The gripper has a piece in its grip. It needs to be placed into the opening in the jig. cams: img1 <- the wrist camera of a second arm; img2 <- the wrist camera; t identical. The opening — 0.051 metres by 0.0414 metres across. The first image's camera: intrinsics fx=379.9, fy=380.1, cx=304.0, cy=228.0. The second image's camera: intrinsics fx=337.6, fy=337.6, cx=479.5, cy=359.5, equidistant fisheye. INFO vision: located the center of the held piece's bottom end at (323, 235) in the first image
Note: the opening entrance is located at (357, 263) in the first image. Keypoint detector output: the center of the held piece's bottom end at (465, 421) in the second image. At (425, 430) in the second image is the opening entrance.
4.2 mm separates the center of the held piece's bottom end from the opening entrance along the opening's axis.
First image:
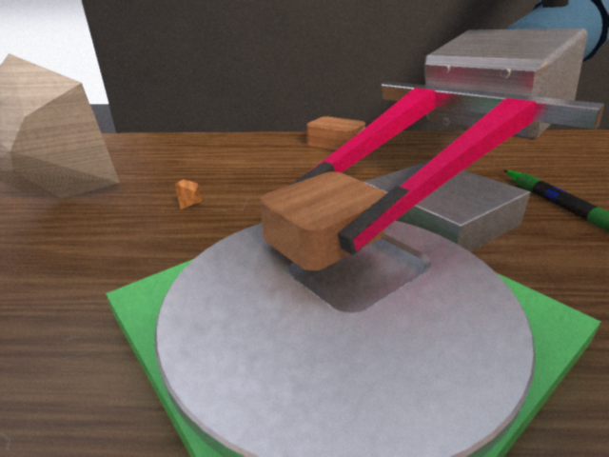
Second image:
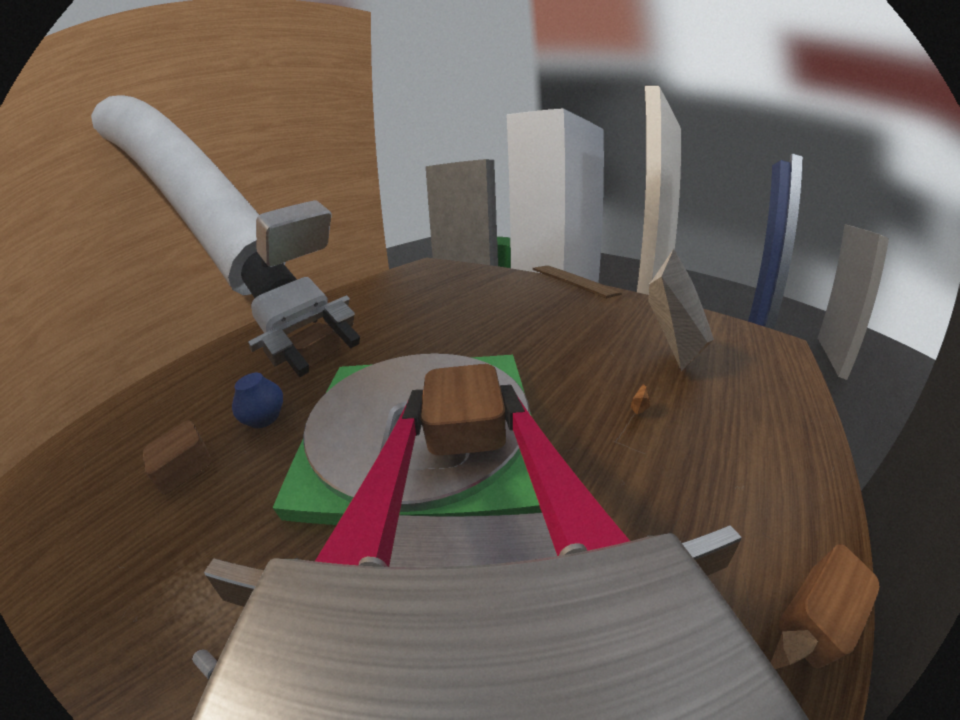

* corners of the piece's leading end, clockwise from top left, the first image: (259, 236), (333, 205), (387, 234), (311, 274)
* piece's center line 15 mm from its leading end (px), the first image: (324, 206)
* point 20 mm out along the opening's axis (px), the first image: (360, 221)
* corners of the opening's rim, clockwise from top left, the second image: (394, 403), (463, 399), (466, 463), (380, 467)
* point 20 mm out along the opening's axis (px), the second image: (420, 400)
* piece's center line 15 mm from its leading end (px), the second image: (462, 398)
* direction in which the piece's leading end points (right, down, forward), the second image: [0.07, 0.87, 0.49]
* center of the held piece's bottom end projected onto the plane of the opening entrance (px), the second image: (465, 427)
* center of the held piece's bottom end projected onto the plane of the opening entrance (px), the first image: (323, 243)
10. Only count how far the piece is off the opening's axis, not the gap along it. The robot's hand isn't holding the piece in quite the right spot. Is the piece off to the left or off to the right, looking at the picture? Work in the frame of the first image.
It's off to the left.
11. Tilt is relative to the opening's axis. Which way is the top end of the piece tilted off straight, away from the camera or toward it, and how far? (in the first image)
Toward the camera, 2 degrees
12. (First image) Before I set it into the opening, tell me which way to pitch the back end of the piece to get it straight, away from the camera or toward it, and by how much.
Away from the camera by 2°
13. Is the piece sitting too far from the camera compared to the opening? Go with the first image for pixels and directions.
Yes
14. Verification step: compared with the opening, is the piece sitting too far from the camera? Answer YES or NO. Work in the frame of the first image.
YES
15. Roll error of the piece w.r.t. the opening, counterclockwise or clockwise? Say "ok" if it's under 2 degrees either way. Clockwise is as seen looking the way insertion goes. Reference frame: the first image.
ok
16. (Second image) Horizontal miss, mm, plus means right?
21.2 mm
